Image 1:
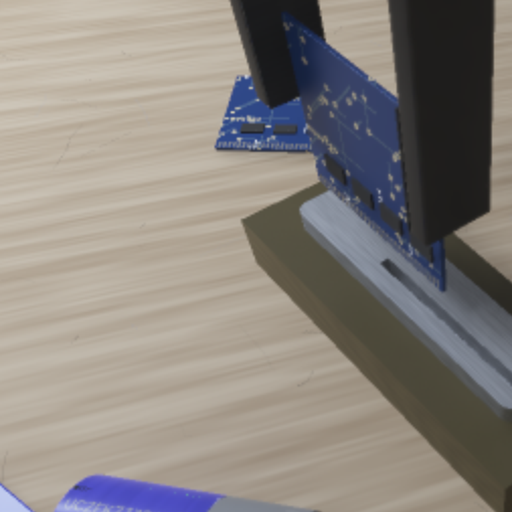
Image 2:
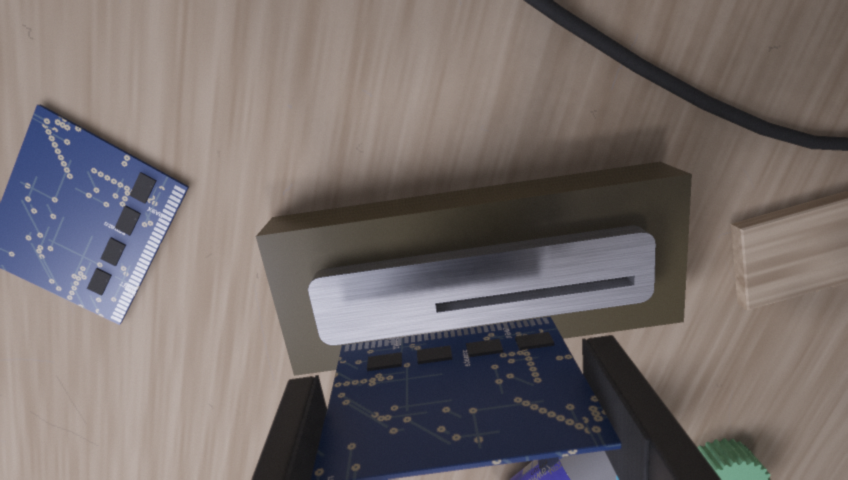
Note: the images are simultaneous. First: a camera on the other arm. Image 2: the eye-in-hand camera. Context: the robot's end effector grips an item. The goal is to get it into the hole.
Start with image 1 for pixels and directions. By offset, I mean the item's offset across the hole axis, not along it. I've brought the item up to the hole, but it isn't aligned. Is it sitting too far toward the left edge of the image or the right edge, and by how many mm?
The left edge, 17.9 mm
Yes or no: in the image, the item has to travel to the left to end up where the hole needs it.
No
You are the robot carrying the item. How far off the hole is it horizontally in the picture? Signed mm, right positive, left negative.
-17.9 mm
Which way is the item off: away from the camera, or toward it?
away
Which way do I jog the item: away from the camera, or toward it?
toward
